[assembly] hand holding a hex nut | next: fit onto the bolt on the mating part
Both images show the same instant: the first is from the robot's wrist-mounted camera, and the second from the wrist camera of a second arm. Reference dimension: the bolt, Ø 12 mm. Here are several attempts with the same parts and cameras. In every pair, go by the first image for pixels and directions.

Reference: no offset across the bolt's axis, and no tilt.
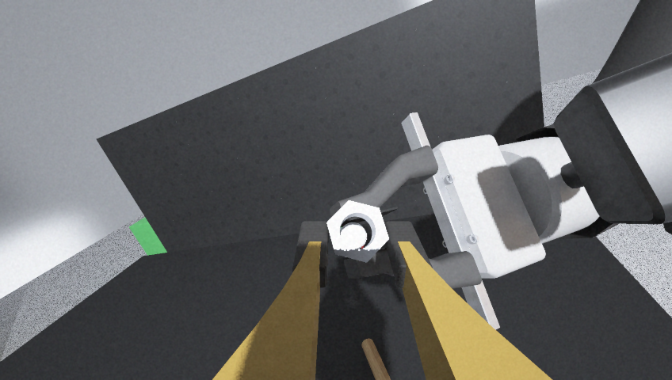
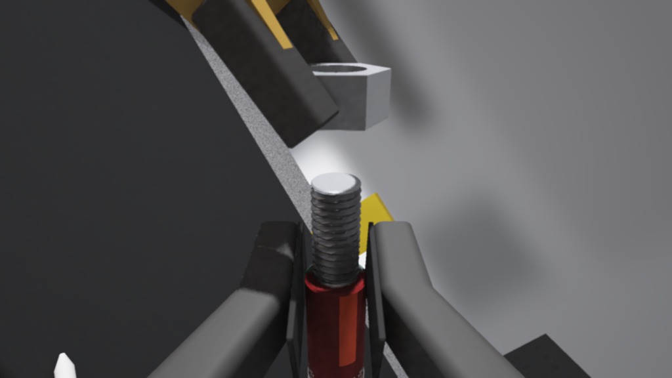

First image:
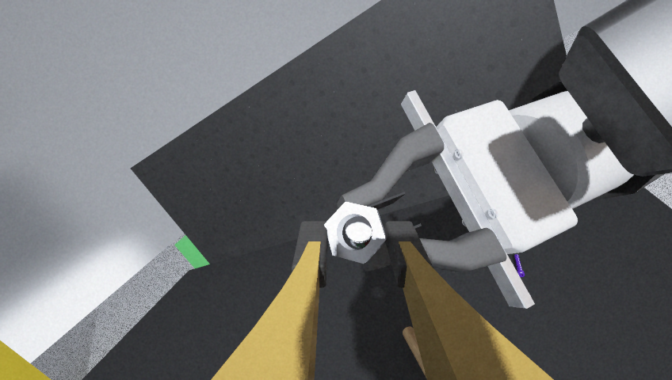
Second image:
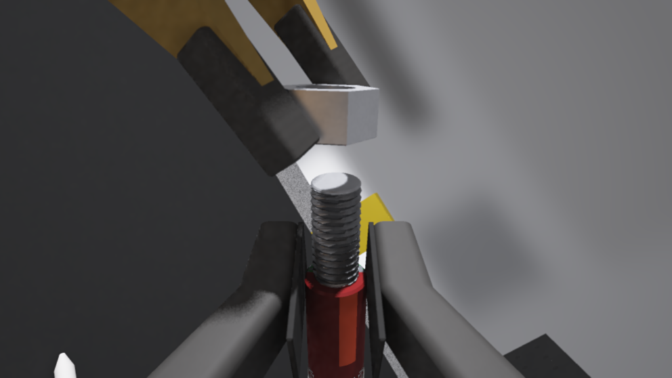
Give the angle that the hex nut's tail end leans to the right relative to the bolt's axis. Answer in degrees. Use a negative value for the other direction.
-6
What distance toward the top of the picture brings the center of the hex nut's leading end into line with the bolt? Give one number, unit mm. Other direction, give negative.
2.3
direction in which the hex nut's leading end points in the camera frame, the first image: [0.22, 0.19, 0.96]
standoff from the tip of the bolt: 10.5 mm
